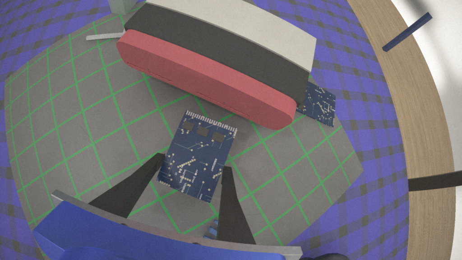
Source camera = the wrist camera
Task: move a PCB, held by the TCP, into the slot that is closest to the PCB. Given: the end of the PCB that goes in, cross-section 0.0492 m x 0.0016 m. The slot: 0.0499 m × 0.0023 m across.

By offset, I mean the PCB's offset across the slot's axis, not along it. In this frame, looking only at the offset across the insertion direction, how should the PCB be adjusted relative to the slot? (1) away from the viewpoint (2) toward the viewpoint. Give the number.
2
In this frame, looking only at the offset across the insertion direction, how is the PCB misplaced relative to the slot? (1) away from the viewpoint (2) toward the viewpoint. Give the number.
1
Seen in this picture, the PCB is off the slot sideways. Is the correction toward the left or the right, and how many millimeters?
Toward the right, 4.0 mm
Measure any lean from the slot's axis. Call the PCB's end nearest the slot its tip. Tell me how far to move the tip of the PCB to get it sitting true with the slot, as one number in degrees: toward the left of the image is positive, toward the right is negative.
-2°
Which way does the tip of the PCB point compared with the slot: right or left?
Left
